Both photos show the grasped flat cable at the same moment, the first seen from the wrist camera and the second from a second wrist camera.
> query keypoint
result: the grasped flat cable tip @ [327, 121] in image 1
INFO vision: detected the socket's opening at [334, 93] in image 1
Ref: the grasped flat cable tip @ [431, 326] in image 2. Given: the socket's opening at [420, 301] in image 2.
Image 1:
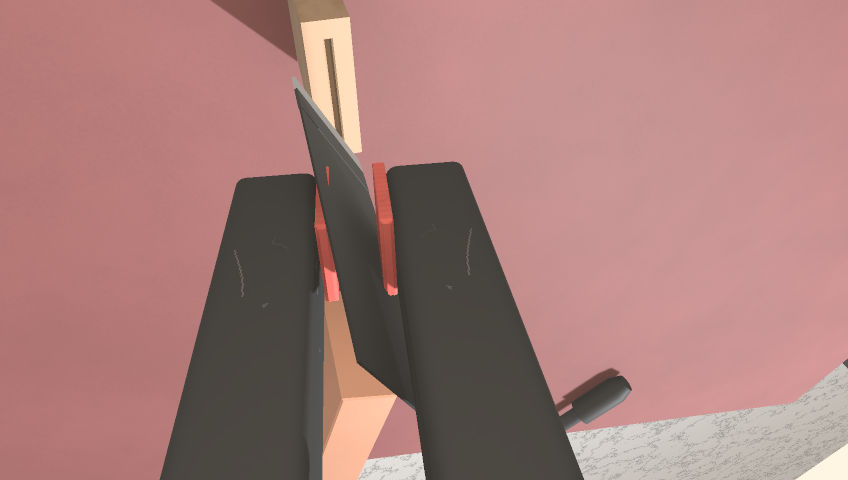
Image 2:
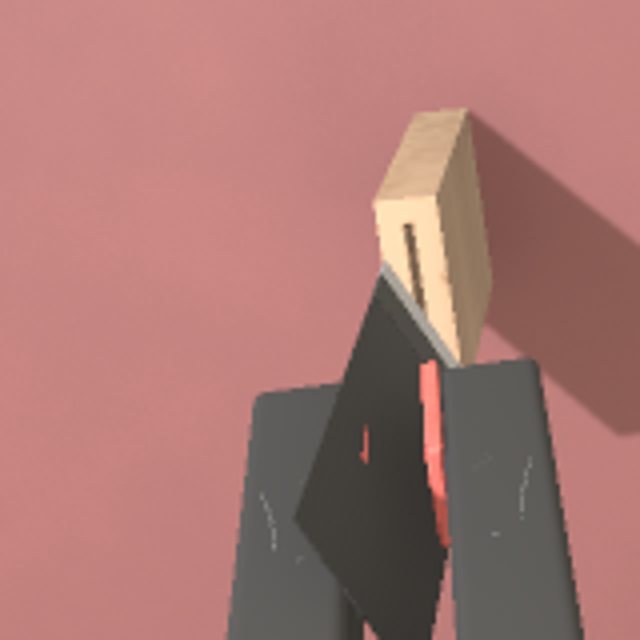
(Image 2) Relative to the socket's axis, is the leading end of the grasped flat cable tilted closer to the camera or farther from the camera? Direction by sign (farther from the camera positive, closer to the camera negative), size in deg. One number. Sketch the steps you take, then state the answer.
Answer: Leading end at [431, 326]
50 mm back along its center line: [370, 554]
If it were straight, that would be at [368, 537]
The difference has a component of 14.9 px farther from the camera
At about 9.14 px/mm, that's 14.9 / 9.14 = 1.6 mm
Its rear end leans asin(1.6 / 50) = 2° that way, so its leading end points closer to the camera
Answer: -2
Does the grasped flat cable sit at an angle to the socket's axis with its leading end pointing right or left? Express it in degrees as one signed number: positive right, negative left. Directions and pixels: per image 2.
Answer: -1
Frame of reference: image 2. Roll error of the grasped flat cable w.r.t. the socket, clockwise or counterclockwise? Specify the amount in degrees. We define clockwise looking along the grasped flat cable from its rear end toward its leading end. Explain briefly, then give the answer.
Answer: Across its leading end, its midline runs from [386, 263] to [475, 389]
Matched to the socket, that would run from [419, 252] to [442, 399]
So it's rolled about 26° counterclockwise
Answer: 26 degrees counterclockwise
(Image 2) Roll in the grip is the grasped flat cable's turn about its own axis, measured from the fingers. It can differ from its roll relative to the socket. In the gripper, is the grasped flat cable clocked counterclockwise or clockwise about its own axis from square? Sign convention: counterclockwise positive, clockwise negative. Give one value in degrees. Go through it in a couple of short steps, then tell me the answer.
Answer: Across its leading end, its midline runs from [386, 263] to [475, 389]
Square in the fingers, that would run from [420, 252] to [442, 399]
So it's rolled about 27° counterclockwise
Answer: 27
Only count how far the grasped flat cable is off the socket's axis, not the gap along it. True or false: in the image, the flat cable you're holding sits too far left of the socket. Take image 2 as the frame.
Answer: False
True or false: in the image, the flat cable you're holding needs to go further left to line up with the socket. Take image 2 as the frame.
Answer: True
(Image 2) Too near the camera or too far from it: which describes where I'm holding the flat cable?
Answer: Too near the camera.
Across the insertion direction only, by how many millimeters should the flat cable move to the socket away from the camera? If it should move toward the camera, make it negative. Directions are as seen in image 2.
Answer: +1.2 mm
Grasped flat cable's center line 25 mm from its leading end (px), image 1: [352, 209]
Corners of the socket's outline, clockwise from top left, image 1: [324, 40], [331, 39], [343, 140], [337, 141]
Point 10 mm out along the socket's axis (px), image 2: [410, 333]
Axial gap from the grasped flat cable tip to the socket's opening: 8.7 mm
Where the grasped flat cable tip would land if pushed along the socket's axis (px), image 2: [439, 299]
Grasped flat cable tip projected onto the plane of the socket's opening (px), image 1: [320, 96]
